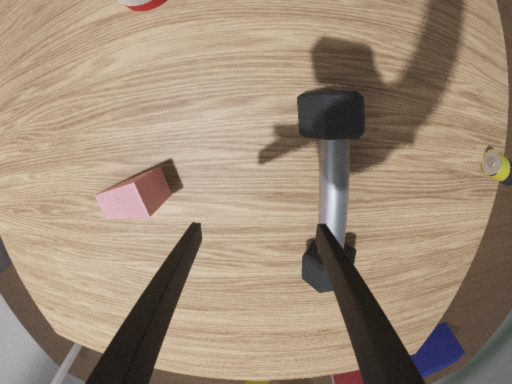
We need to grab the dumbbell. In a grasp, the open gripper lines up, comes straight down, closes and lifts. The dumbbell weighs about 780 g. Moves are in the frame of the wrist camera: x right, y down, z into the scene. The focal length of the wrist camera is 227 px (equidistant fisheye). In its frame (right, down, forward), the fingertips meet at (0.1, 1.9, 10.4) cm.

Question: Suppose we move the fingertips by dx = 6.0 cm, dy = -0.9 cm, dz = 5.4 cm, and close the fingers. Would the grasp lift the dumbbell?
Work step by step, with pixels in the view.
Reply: Open fingertips: (303, 204) and (371, 204)
Their height above the table: 3.9 cm
Way in: clear.
Between the pads: nothing. They close 0.4 cm short of it.
Answer: No

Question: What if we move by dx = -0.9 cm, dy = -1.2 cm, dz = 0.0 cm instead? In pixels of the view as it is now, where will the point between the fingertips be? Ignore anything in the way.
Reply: (239, 205)

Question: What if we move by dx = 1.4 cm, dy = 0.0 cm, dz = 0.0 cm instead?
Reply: (289, 231)
